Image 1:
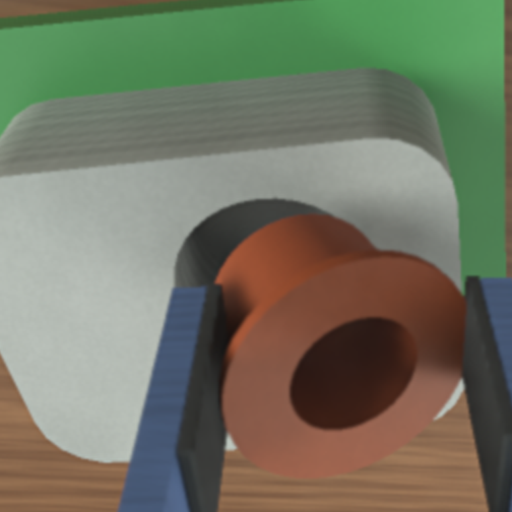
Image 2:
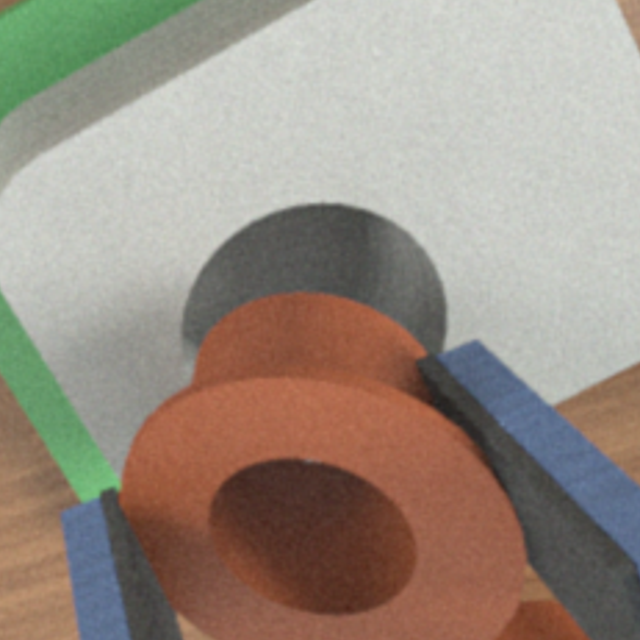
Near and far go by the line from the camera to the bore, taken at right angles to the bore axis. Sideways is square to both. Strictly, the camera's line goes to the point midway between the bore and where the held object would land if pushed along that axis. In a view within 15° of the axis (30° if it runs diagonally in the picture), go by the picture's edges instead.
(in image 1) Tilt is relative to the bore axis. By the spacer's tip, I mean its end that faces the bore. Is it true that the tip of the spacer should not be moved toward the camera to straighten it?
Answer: No
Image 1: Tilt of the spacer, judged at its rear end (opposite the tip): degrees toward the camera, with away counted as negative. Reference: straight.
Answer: 3°
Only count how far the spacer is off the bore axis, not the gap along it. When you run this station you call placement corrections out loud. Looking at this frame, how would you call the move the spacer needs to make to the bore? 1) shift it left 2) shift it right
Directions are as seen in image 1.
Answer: 1
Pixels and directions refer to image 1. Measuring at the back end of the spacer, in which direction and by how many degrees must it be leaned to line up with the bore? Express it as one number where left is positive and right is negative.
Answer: +22°
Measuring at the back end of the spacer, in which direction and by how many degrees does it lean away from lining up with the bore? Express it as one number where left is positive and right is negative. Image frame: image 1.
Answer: -22°
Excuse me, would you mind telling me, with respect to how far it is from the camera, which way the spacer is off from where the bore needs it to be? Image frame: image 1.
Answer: Too near the camera
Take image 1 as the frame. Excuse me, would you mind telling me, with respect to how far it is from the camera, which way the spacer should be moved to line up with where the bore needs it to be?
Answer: Farther from the camera
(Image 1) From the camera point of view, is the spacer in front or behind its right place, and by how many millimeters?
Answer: In front, 3.7 mm
